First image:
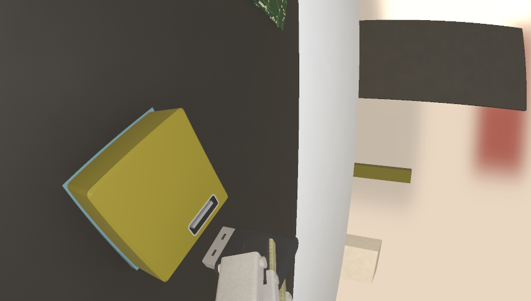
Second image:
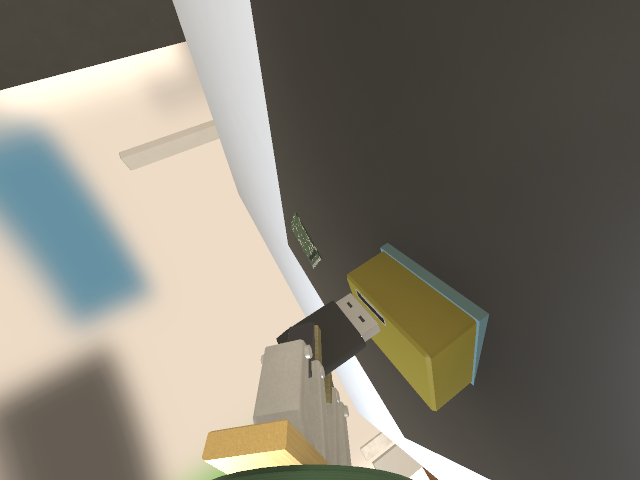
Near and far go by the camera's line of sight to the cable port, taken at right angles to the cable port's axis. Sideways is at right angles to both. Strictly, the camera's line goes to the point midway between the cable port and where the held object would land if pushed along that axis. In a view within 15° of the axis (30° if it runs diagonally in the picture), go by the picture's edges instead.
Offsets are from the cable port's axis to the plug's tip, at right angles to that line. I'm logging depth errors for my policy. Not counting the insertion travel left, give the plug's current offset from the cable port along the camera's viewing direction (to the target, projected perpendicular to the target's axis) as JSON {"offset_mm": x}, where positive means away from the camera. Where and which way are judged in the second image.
{"offset_mm": -17.0}
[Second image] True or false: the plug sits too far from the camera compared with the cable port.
False
